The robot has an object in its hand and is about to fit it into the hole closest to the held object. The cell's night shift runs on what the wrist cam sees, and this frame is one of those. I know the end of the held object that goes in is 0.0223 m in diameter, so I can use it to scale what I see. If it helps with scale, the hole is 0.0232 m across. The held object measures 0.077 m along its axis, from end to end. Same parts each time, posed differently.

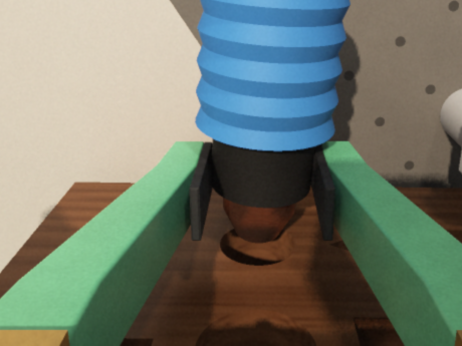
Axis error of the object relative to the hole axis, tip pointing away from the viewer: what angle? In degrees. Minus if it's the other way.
2
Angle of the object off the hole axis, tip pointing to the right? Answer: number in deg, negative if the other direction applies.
-3
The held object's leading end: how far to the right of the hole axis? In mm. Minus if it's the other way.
-0.3
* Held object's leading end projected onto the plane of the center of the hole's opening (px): [257, 235]

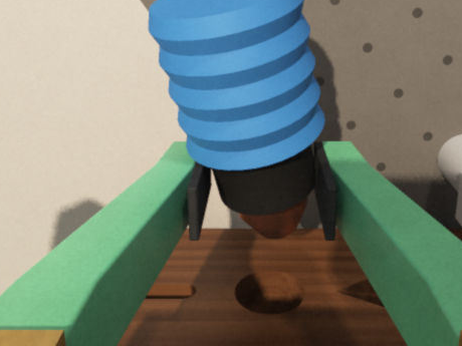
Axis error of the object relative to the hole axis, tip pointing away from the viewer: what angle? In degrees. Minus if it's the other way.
13
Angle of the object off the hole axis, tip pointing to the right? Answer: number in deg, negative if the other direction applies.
11
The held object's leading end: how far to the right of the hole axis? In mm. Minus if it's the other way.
2.5
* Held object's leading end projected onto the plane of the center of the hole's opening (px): [277, 287]
